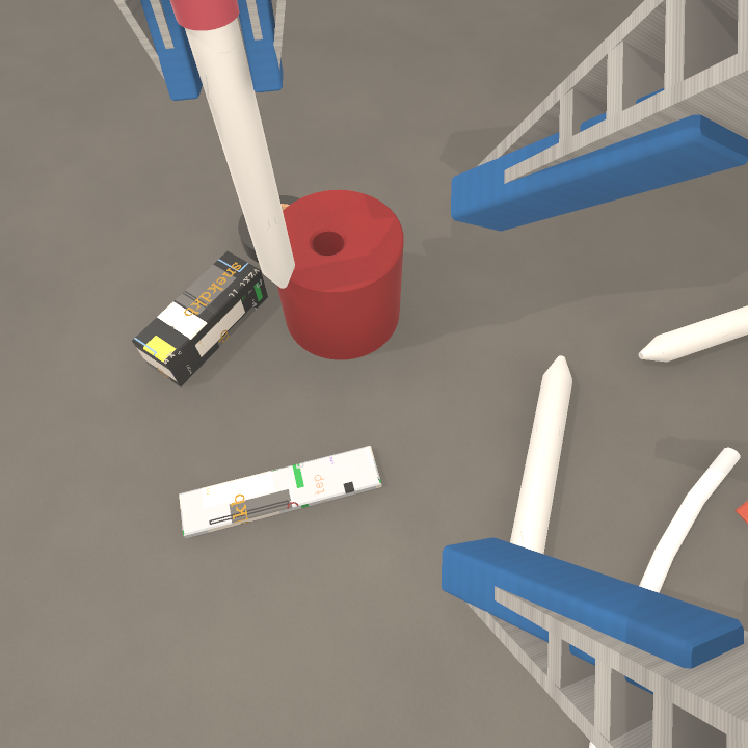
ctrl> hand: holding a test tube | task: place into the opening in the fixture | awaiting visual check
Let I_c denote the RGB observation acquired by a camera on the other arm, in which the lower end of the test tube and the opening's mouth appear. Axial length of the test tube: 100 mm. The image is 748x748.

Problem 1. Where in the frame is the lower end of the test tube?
[283, 285]
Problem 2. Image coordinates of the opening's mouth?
[327, 241]
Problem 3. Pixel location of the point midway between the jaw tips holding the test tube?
[228, 87]
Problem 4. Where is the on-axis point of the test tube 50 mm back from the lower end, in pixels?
[251, 168]
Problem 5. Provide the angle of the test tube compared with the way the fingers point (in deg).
14°
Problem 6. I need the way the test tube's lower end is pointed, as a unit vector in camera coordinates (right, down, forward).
[0.04, 0.50, 0.87]
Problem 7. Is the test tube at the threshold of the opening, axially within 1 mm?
Yes
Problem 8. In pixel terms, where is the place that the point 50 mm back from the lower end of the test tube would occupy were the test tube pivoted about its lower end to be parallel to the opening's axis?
[256, 168]
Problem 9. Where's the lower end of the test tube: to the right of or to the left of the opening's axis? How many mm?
Left, 17.9 mm
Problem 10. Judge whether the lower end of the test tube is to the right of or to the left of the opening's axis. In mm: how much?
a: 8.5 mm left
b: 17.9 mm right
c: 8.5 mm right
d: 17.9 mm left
d
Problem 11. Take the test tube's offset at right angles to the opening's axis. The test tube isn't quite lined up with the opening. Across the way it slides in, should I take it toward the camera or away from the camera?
away
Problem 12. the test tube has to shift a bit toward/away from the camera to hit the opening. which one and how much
away, 16.9 mm
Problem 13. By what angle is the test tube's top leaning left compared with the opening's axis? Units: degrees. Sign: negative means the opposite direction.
2
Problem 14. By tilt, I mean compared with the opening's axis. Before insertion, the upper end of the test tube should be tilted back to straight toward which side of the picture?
Right
